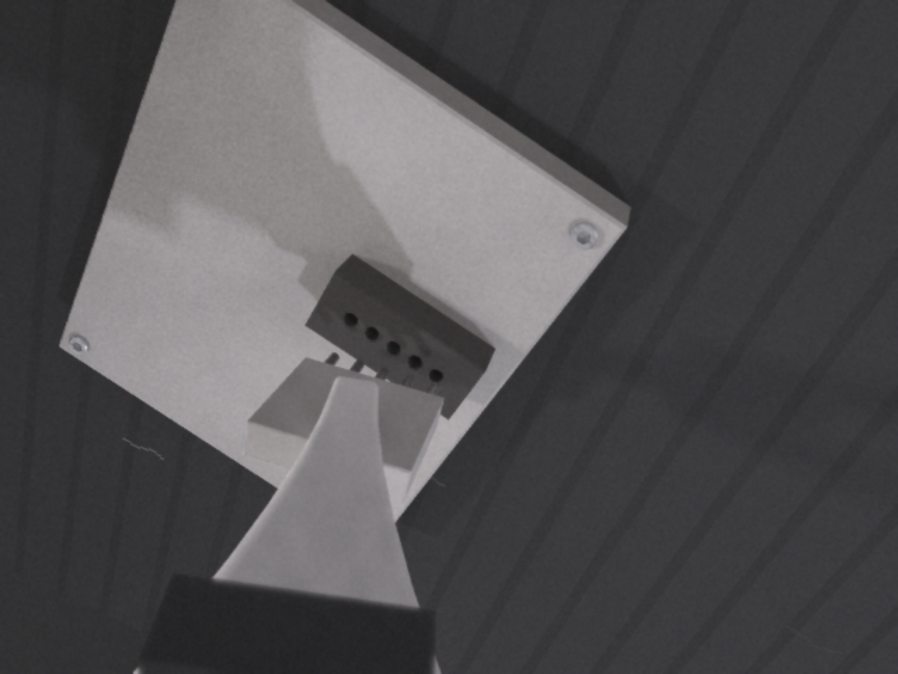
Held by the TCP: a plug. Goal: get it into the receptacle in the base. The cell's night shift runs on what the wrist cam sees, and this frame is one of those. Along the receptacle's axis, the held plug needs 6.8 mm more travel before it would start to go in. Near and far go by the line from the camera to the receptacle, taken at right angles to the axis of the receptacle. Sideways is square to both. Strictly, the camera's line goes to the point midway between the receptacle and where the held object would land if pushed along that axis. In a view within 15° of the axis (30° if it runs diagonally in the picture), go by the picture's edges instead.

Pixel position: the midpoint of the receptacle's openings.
[392, 348]

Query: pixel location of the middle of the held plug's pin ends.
[384, 371]

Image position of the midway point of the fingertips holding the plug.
[350, 420]

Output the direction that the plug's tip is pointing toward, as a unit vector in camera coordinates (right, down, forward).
[0.20, -0.36, 0.91]

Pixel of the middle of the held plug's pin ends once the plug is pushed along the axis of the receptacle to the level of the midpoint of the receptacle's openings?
[395, 355]

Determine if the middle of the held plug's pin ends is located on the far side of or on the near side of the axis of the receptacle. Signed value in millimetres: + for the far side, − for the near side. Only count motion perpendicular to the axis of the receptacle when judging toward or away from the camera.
1.1

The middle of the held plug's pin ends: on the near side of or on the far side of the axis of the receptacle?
Far side

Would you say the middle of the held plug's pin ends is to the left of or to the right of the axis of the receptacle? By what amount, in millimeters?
1.1 mm right

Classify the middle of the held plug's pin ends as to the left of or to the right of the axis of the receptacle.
Right

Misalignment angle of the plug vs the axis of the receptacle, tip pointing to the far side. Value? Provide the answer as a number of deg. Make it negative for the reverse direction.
7

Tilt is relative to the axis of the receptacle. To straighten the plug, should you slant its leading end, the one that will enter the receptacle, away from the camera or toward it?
toward

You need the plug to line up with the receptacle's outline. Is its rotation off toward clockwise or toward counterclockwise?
It's off toward counterclockwise.

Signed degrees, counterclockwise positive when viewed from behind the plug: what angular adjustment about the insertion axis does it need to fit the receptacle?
-19
